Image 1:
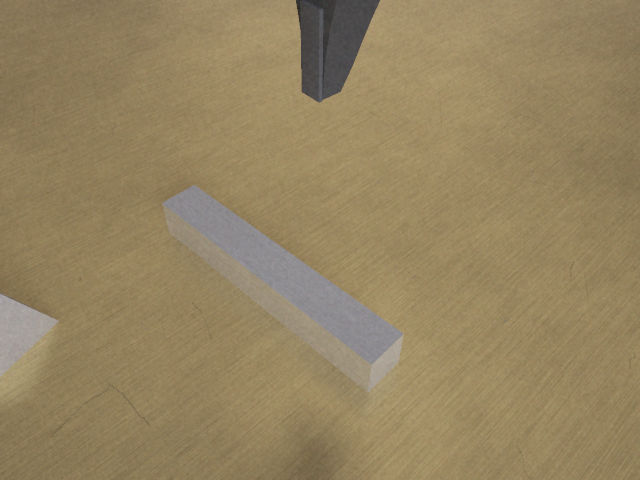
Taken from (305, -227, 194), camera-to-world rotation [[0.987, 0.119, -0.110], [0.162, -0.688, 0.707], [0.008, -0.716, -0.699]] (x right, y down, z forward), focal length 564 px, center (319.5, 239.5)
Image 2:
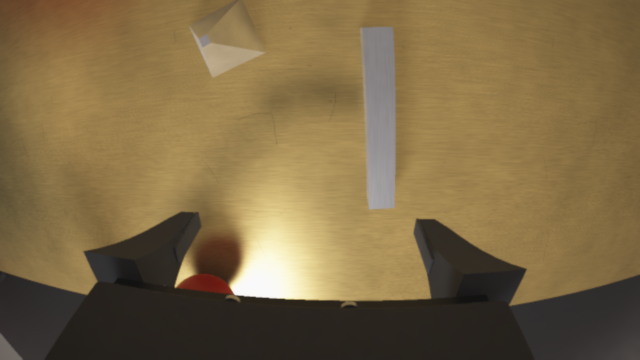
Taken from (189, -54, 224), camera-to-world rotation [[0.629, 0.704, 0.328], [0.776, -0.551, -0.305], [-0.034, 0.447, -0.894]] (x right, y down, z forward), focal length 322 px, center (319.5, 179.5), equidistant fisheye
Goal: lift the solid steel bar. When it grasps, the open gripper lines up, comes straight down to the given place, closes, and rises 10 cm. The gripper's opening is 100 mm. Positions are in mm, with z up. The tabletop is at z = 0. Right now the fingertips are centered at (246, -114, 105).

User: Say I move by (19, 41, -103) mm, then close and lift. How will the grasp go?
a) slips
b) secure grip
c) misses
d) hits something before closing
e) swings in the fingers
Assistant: b

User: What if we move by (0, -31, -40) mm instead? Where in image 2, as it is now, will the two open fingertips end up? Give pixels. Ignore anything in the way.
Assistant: (193, 208) and (355, 214)

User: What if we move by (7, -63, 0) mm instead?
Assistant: (149, 278) and (318, 294)

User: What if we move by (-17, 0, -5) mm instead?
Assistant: (179, 188) and (393, 194)

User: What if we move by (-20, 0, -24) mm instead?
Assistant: (189, 167) and (383, 171)
